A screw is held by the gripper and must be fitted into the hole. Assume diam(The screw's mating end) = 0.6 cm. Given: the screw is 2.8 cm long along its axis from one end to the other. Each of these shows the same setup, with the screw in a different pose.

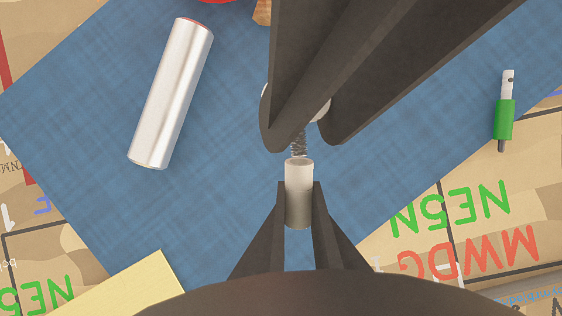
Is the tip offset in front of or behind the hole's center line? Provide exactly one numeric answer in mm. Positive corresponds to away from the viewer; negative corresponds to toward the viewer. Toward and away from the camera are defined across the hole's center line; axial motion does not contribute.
0.0
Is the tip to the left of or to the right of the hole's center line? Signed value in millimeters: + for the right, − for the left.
0.0
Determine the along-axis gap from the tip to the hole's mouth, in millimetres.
2.1

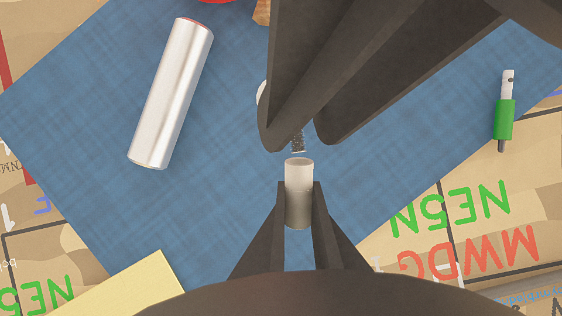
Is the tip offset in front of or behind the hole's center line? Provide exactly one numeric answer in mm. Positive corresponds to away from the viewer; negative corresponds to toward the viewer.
+1.2
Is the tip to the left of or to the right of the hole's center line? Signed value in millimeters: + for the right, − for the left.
-0.2
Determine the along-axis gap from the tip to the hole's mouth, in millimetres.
2.8

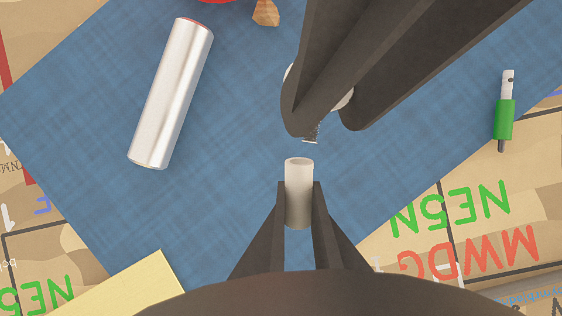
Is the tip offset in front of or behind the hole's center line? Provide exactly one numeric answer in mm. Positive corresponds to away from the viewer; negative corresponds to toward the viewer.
-0.9
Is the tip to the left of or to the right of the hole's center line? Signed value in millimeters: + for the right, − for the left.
+3.3
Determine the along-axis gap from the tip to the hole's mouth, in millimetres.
7.1

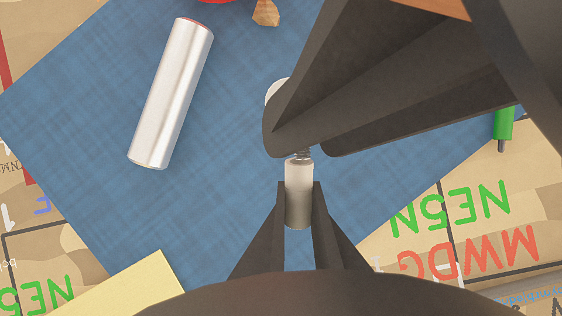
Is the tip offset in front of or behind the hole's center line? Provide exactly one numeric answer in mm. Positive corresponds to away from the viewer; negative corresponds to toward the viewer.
-0.1
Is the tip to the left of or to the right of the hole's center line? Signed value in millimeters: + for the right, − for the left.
+1.2
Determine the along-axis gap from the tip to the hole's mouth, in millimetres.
1.1

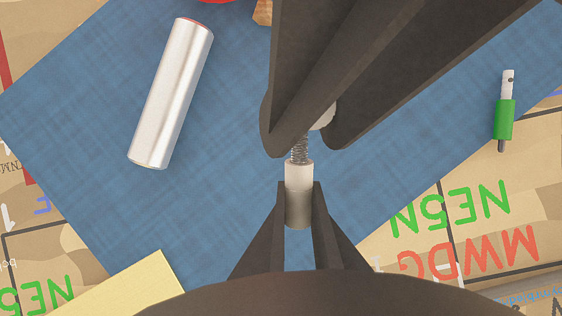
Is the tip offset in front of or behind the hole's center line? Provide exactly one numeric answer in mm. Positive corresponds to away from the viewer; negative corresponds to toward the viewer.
0.0
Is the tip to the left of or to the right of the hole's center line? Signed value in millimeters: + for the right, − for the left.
0.0
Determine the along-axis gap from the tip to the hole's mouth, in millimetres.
0.1

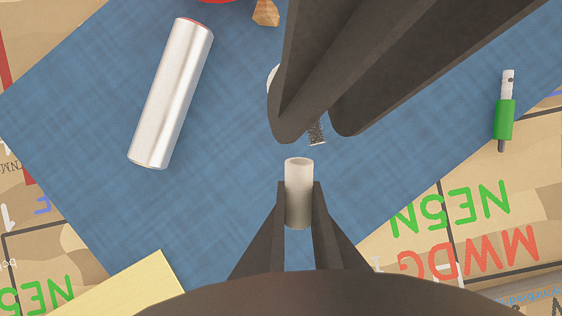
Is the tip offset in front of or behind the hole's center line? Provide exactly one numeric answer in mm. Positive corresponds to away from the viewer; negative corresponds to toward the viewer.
-7.0
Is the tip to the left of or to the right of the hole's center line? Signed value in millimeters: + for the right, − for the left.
+5.9
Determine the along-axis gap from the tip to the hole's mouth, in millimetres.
8.2

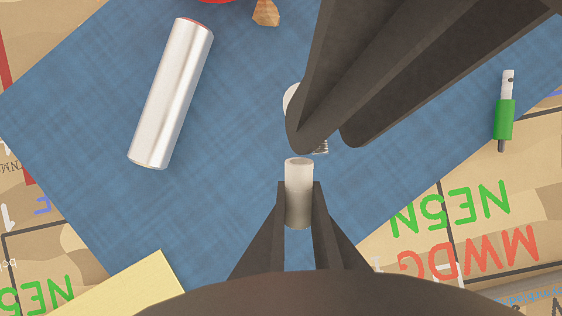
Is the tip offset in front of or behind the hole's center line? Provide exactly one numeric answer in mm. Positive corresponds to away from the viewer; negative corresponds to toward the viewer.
+4.1
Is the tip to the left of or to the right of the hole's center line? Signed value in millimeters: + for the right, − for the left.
+7.4
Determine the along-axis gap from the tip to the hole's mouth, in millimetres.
1.4

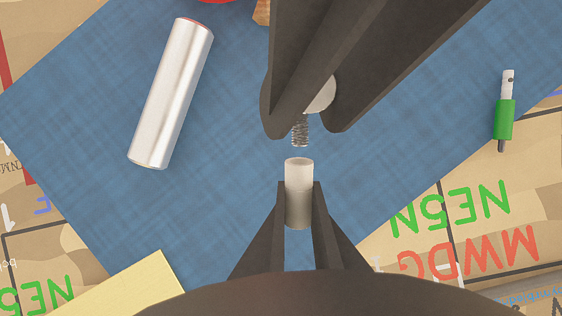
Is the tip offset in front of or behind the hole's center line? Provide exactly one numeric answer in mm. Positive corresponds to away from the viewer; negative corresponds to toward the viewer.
+1.8
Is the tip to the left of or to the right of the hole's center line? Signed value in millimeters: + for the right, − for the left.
+0.1
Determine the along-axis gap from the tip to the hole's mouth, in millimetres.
5.5
